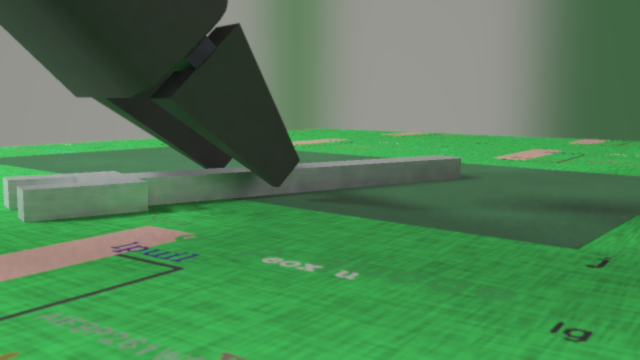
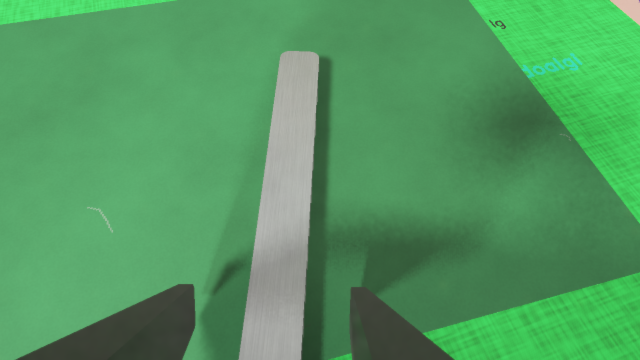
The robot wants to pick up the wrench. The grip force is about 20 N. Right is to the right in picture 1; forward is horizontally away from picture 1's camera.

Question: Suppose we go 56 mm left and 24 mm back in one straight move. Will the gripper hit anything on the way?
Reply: Yes.
